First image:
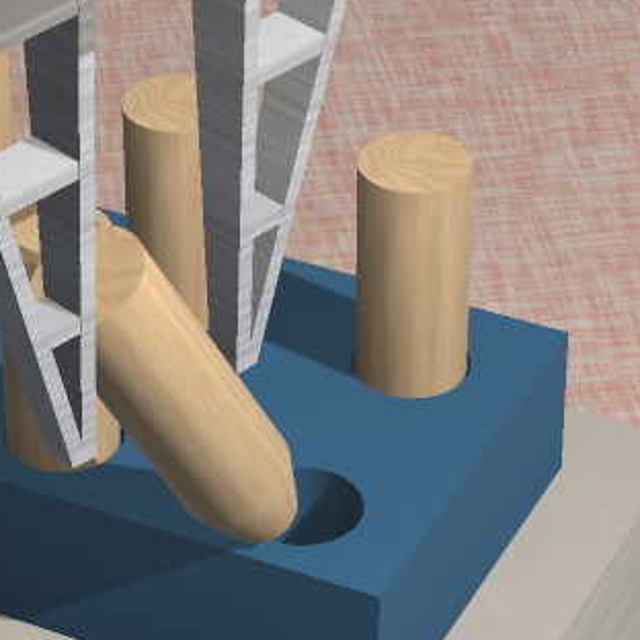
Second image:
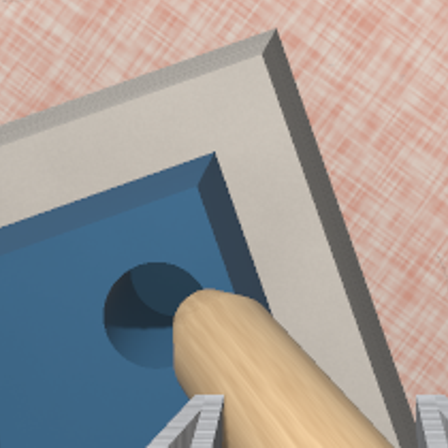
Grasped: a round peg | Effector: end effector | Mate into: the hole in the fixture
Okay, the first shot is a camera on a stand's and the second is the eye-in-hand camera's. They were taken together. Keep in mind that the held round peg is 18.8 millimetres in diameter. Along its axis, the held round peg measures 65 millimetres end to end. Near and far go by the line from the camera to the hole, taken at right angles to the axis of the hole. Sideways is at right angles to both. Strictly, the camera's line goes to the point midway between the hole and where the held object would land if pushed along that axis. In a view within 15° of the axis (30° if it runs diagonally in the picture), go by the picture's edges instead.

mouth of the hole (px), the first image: (300, 505)
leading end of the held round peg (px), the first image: (263, 512)
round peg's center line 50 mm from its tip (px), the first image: (129, 334)
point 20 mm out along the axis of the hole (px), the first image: (301, 405)
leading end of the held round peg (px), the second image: (202, 319)
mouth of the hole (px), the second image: (156, 315)
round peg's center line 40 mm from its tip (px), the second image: (298, 443)
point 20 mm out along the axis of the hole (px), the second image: (134, 364)
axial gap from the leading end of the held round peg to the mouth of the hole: 4.5 mm
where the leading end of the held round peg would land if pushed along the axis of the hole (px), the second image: (206, 309)
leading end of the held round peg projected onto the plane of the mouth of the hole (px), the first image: (263, 534)
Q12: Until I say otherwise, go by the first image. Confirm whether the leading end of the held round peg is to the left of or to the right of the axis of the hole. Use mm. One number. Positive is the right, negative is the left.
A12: -5.9
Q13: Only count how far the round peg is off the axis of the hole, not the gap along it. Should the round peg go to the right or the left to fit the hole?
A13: It should go to the right.
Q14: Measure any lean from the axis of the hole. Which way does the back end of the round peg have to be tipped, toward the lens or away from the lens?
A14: Away from the lens
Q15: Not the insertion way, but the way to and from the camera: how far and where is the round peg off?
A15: 7.3 mm too close to the camera
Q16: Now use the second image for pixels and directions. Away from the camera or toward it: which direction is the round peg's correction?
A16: Away from the camera.
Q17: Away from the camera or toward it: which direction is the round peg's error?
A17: Toward the camera.
